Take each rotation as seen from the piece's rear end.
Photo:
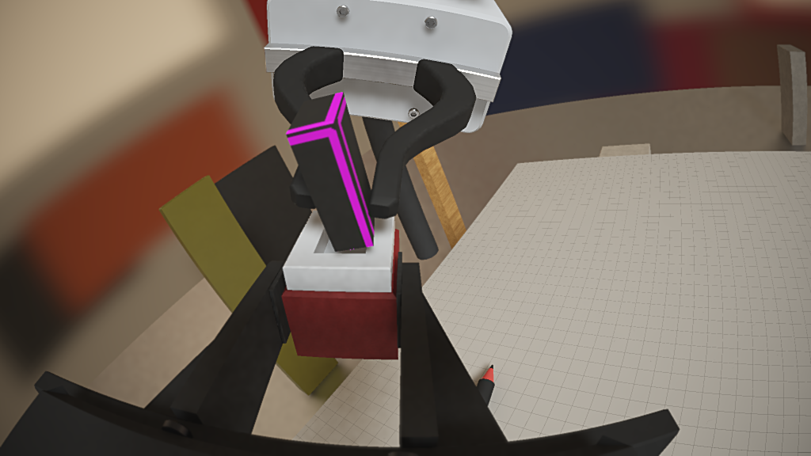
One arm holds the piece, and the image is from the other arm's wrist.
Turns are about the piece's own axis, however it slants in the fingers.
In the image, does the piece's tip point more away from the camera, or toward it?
away
